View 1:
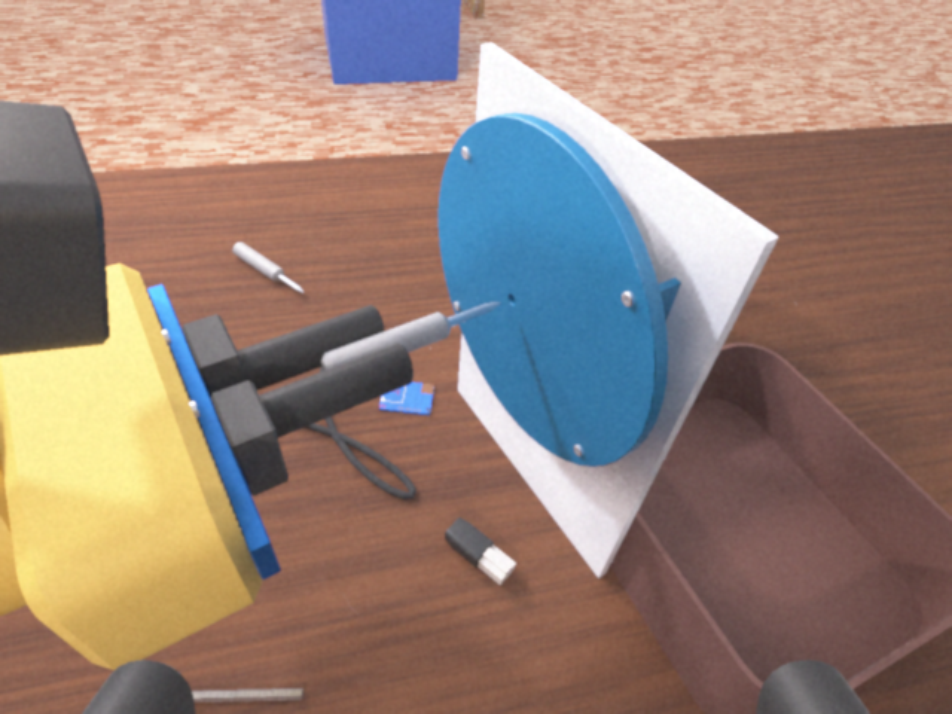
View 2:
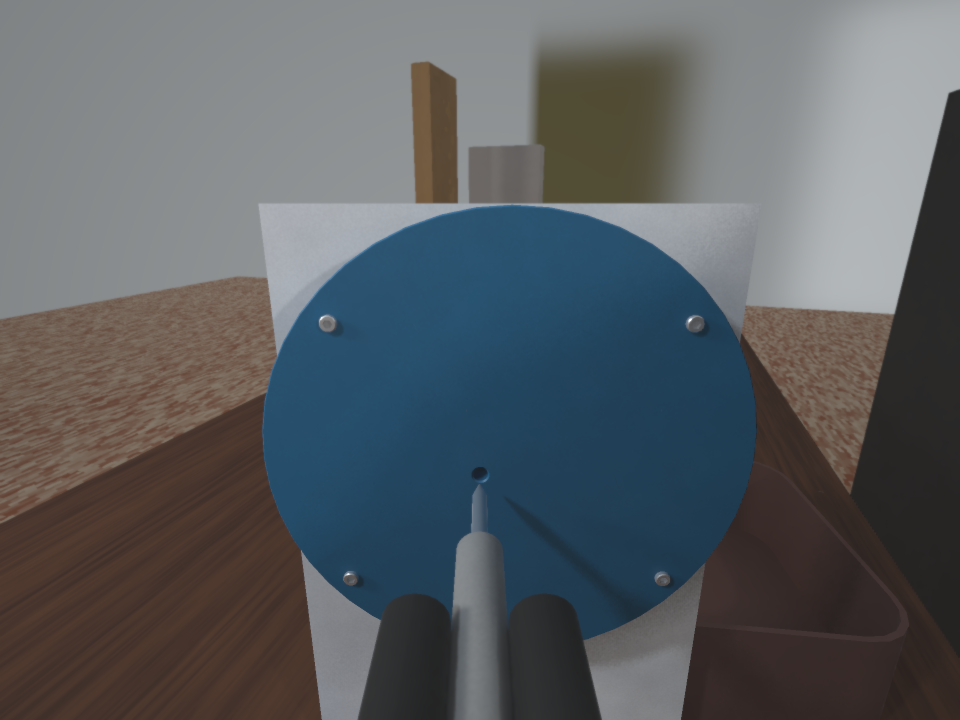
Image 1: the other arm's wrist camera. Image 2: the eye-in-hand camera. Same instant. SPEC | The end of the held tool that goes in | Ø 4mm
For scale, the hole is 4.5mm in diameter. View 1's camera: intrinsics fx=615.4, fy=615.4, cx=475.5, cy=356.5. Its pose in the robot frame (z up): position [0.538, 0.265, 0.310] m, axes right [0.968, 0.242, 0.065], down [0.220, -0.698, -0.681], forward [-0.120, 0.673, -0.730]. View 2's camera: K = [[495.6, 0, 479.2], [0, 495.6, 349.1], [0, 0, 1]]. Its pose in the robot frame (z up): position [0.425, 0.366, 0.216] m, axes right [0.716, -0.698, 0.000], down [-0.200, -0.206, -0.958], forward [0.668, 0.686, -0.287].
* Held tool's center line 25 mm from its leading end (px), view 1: (449, 322)
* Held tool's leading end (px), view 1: (500, 303)
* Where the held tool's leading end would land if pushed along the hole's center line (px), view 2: (479, 474)
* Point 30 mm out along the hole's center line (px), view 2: (480, 541)
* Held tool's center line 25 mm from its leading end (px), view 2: (479, 542)
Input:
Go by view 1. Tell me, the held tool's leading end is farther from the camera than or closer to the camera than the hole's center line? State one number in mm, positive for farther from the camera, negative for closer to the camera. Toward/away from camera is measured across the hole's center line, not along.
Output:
0
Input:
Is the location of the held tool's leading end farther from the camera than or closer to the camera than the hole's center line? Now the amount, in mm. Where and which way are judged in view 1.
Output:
0 mm
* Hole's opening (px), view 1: (511, 299)
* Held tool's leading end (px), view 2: (479, 484)
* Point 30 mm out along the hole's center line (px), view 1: (449, 322)
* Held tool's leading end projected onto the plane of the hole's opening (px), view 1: (511, 299)
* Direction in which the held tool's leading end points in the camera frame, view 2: [0.00, -0.29, 0.96]
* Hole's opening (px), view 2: (480, 474)
